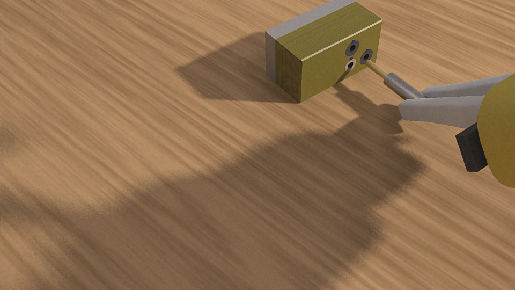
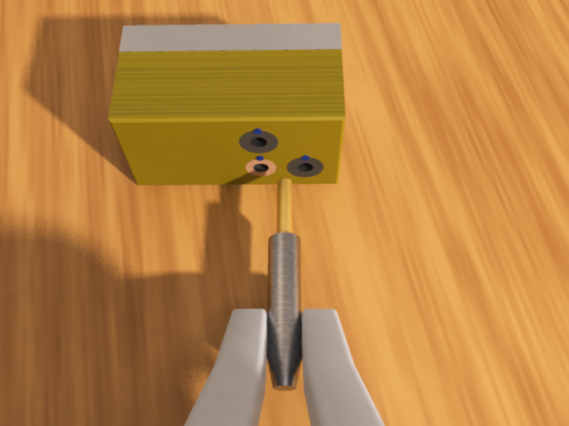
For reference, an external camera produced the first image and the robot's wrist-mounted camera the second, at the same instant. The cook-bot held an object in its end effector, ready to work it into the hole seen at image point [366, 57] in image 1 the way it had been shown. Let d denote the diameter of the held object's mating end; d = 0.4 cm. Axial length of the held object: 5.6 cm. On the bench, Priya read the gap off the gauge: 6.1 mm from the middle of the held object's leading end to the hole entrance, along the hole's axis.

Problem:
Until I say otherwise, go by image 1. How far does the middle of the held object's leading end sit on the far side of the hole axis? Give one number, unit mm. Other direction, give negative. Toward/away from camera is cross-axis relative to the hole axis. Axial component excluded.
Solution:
-6.2

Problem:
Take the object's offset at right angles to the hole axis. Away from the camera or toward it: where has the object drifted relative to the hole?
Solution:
Toward it
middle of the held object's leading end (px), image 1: (366, 61)
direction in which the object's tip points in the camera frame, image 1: [-0.58, -0.59, 0.56]
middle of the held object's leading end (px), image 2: (284, 180)
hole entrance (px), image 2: (305, 167)
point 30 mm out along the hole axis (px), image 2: (307, 265)
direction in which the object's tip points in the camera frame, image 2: [0.00, -0.88, 0.48]
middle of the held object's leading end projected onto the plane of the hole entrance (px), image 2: (284, 161)
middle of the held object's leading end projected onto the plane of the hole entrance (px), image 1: (359, 56)

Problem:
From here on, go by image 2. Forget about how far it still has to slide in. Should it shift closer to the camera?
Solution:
No

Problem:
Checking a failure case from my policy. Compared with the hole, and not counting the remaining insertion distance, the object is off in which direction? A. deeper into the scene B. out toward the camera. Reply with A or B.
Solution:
B
